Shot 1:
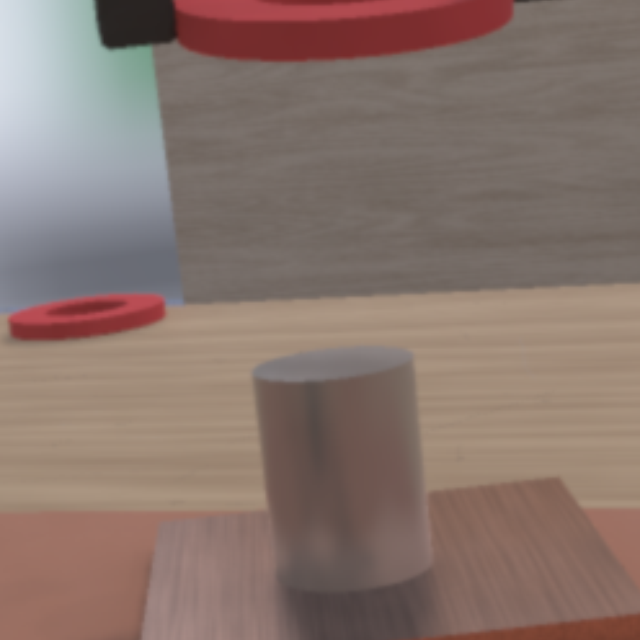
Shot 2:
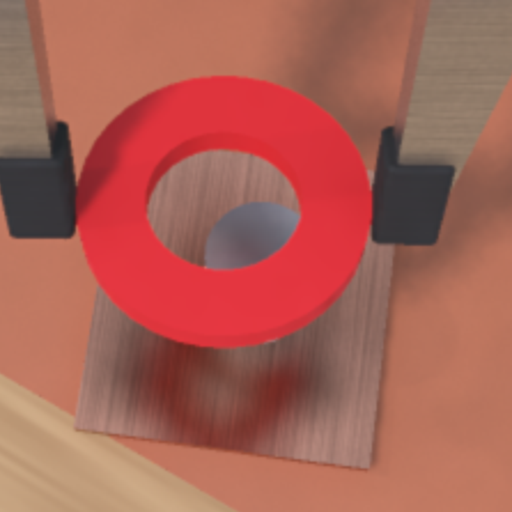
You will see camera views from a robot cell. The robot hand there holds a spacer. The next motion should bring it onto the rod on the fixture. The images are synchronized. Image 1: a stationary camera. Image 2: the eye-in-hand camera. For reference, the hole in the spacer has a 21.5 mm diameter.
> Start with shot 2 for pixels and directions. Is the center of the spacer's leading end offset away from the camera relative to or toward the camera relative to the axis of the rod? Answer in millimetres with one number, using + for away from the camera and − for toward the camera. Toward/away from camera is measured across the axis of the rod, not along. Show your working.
Shot 2: lower end at (223, 215), rod at (261, 255)
Shot 1: lower end at (344, 26), rod at (332, 363)
Let g be the gap along the axis, d the offset away from shot 2's camera, and s the offset to the right in shot 2
s ≈ -6.3 mm
In shot 2 it looks 4.9 mm out along the axis: 0.3 g + 0.95 d + 0.05 s = 4.9
In shot 1 it looks 39.9 mm out along the axis: 0.98 g - 0.19 d - 0.02 s = 39.9
Solving: g = 39.2 mm, d = -6.9 mm
Final answer: -6.9

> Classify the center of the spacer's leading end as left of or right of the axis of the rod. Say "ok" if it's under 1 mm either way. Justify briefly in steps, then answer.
Lower end at (223, 215), rod at (261, 255)
Gap along the axis ≈ 39.2 mm
Pushed straight on, it lands at (222, 290)
Its miss has a component of 36.2 px left
Scale that way ≈ 5.73 px/mm
Offset = 36.2 / 5.73 = 6.3 mm
Final answer: Left

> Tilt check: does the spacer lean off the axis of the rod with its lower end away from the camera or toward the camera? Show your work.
Lower end at (223, 215)
10 mm back along its center line: (223, 178)
If it were straight, that would be at (224, 189)
The difference has a component of 12.0 px away from the camera
At about 7.18 px/mm, that's 12.0 / 7.18 = 1.7 mm
Its tail end leans asin(1.7 / 10) = 10° that way, so its lower end points toward the camera
Final answer: Toward

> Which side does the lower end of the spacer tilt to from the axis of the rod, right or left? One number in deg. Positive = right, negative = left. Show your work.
Lower end at (223, 215)
10 mm back along its center line: (223, 178)
If it were straight, that would be at (224, 189)
The difference has a component of 1.3 px left
At about 7.6 px/mm, that's 1.3 / 7.6 = 0.2 mm
Its tail end leans asin(0.2 / 10) = 1° that way, so its lower end points right
Final answer: 1
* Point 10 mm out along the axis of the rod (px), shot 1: (323, 281)
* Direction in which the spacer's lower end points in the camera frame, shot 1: [0.08, 0.91, 0.41]
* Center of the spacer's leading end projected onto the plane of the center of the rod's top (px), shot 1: (375, 347)
